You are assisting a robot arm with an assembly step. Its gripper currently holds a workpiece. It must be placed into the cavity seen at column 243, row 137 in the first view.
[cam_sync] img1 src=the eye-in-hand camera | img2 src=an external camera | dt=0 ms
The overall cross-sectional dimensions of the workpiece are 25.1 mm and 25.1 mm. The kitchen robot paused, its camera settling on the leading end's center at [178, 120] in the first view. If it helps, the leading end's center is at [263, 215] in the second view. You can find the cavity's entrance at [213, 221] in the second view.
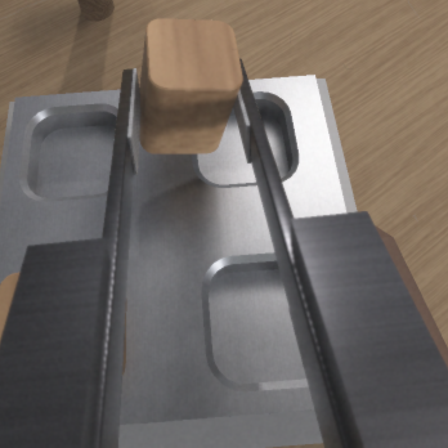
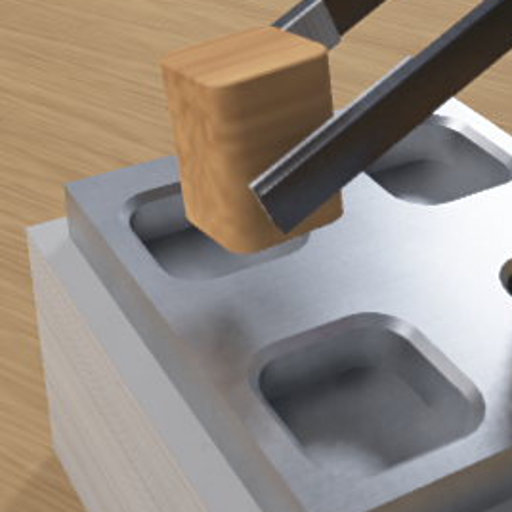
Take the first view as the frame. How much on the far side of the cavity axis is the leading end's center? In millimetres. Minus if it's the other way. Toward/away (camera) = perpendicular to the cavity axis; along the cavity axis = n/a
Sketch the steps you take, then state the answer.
The first view: leading end at [178, 120], cavity at [243, 137]
The second view: leading end at [263, 215], cavity at [213, 221]
Let g be the gap along the axis, d the offset away from the first view's camera, and s the offset to the right in the first view
s ≈ -21.5 mm
In the first view it looks 3.3 mm out along the axis: 0.47 g + 0.88 d + 0.11 s = 3.3
In the second view it looks 1.2 mm out along the axis: 0.82 g - 0.23 d + 0.53 s = 1.2
Solving: g = 14.9 mm, d = -1.5 mm
=> -1.5
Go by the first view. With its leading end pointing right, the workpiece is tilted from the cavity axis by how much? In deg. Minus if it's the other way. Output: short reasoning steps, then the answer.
Leading end at [178, 120]
30 mm back along its center line: [191, 60]
If it were straight, that would be at [171, 65]
The difference has a component of 20.1 px right
At about 3.65 px/mm, that's 20.1 / 3.65 = 5.5 mm
Its back end leans asin(5.5 / 30) = 11° that way, so its leading end points left
=> -11
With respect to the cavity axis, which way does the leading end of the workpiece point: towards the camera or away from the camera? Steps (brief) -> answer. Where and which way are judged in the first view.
Leading end at [178, 120]
30 mm back along its center line: [191, 60]
If it were straight, that would be at [171, 65]
The difference has a component of 6.3 px away from the camera
At about 2.97 px/mm, that's 6.3 / 2.97 = 2.1 mm
Its back end leans asin(2.1 / 30) = 4° that way, so its leading end points towards the camera
=> towards
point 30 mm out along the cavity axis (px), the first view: [247, 90]
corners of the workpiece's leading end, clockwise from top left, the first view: [139, 89], [210, 90], [219, 153], [141, 153]
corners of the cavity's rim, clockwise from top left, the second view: [116, 204], [243, 168], [315, 239], [179, 283]
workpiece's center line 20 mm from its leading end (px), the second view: [251, 121]
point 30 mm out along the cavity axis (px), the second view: [213, 100]
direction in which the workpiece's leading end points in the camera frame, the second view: [0.13, 0.89, 0.44]
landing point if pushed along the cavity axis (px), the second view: [262, 275]
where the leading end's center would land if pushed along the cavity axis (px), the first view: [180, 141]
